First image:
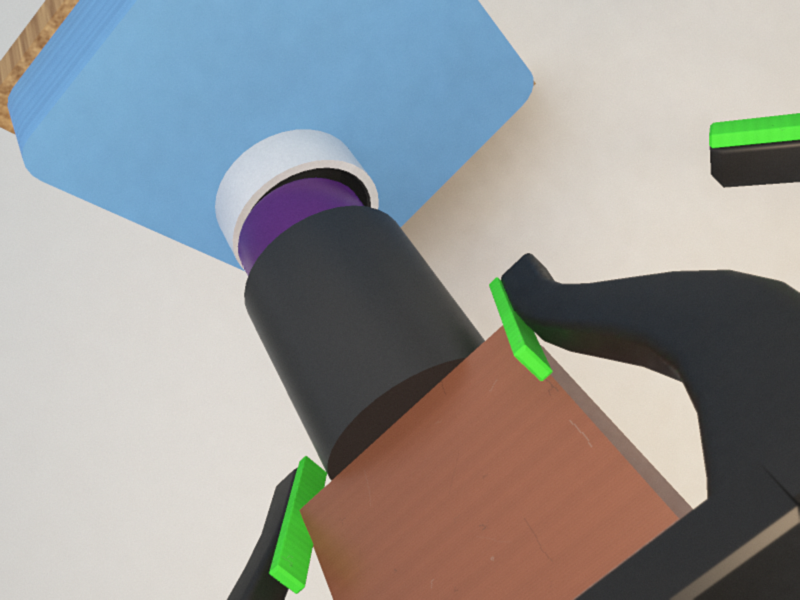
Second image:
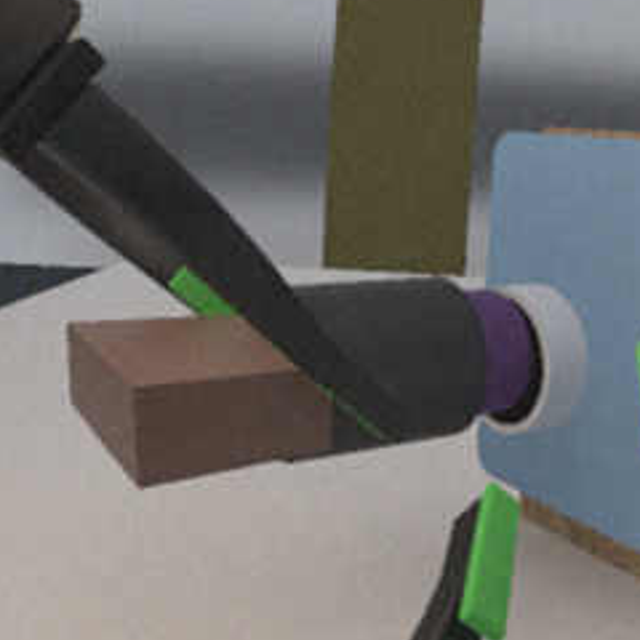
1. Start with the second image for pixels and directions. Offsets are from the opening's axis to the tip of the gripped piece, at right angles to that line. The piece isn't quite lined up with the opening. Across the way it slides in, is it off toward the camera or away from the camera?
away
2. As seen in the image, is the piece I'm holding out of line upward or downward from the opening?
upward
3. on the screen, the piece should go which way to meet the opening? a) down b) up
a
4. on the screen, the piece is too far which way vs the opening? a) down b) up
b
